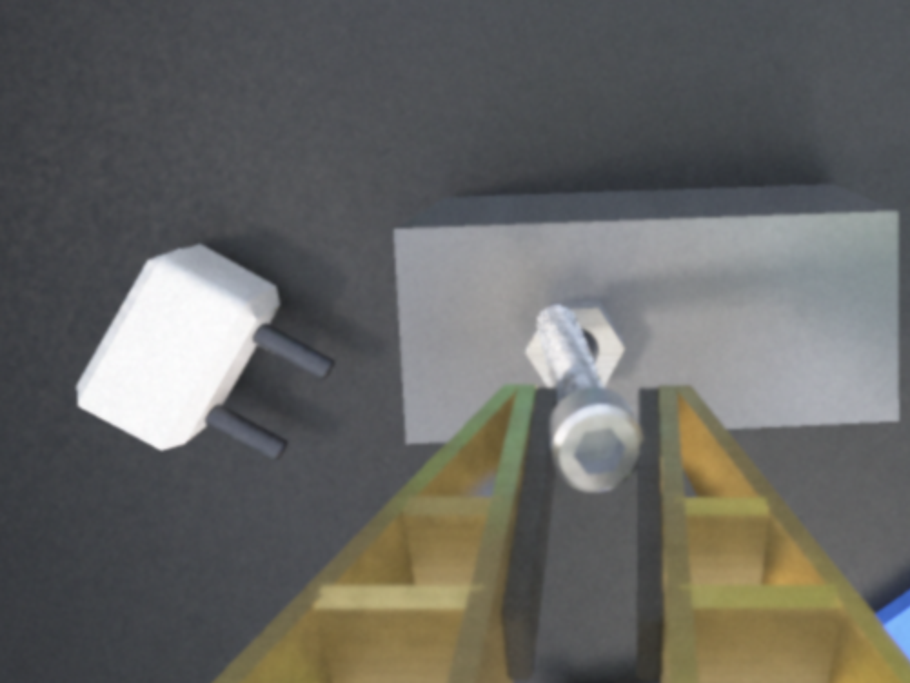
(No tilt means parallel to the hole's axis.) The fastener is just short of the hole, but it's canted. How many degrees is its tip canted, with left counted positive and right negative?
+10.1°

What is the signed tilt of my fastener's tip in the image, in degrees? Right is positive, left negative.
-10.1°

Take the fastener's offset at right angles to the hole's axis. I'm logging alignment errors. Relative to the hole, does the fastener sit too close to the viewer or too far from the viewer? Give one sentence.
It sits too close to the viewer.

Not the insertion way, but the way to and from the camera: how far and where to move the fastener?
4.9 mm farther from the camera

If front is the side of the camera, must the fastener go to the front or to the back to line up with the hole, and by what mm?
To the back, 4.9 mm.

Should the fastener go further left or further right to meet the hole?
right

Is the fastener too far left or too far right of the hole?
left
